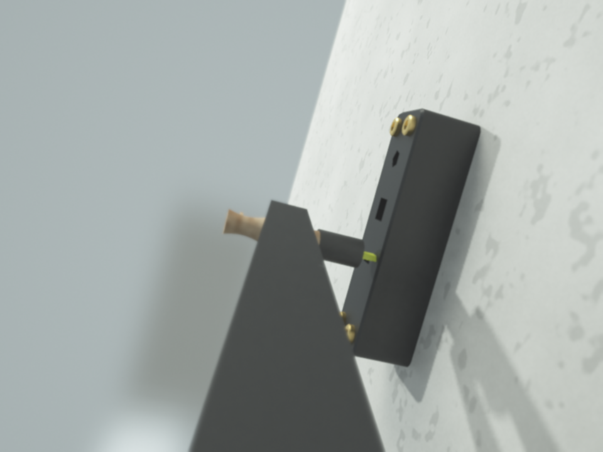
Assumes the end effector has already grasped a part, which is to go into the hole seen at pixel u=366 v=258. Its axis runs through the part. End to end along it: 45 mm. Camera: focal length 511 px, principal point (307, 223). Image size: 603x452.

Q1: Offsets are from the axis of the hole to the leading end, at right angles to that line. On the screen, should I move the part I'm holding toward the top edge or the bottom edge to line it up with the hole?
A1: bottom
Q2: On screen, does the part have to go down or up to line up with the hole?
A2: Down
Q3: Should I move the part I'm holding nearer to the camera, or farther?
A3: I should move it farther.
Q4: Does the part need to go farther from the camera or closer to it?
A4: Farther from the camera, by 7 mm.
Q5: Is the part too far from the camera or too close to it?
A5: Too close to the camera, by 7 mm.
